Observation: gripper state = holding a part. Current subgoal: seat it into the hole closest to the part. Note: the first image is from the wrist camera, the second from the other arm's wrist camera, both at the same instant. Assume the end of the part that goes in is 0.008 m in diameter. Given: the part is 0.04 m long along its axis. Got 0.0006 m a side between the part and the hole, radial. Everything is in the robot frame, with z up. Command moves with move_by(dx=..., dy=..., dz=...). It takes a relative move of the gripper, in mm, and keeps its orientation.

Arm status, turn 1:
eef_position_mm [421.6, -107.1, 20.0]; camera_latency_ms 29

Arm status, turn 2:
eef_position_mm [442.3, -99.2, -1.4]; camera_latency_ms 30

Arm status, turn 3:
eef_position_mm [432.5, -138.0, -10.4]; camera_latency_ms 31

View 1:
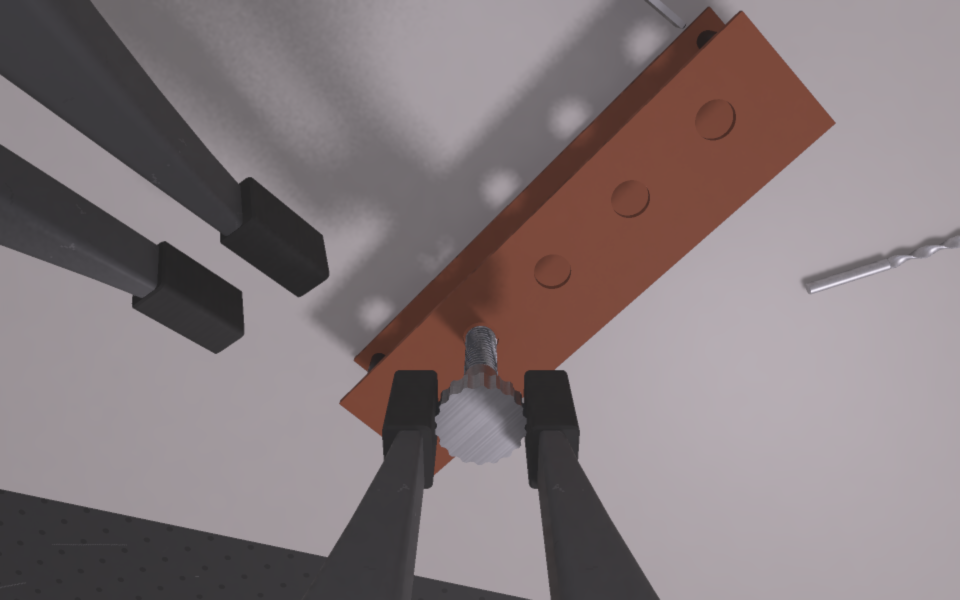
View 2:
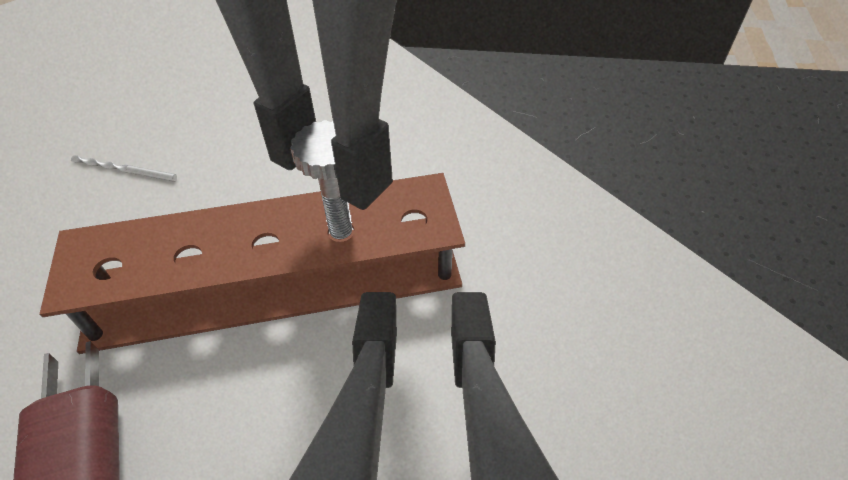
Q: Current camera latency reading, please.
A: 31 ms
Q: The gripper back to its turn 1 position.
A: move_by(dx=-10.9, dy=30.9, dz=30.4)
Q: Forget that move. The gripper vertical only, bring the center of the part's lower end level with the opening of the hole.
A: move_by(dx=0.0, dy=0.0, dz=-0.2)
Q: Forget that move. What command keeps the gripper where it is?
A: move_by(dx=0.0, dy=0.0, dz=0.0)
